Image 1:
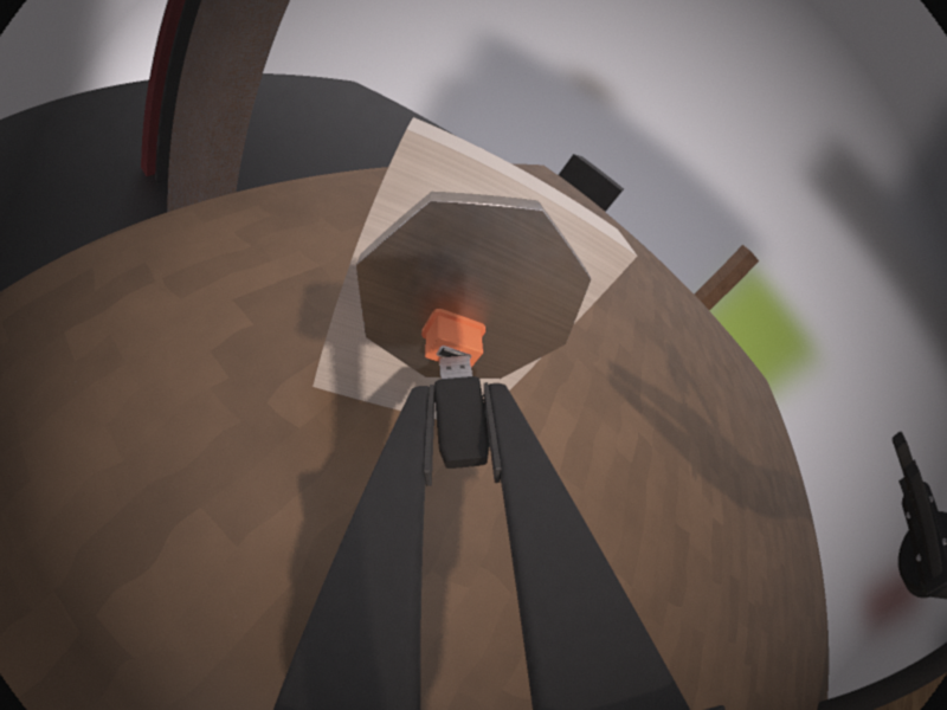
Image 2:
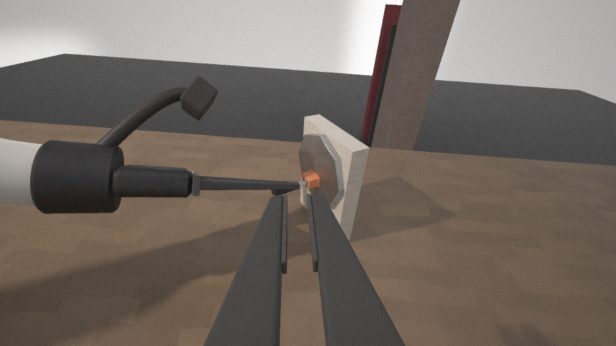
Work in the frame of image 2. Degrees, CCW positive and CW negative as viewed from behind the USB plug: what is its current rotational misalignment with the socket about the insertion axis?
28°
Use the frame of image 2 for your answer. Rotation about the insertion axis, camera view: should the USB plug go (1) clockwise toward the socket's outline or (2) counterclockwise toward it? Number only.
1
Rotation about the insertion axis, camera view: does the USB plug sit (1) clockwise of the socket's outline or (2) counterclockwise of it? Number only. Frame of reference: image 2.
2
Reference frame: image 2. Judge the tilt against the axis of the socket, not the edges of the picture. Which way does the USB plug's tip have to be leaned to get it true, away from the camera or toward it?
Toward
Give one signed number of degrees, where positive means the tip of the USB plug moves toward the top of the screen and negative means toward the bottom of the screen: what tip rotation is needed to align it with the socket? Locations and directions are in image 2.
-2
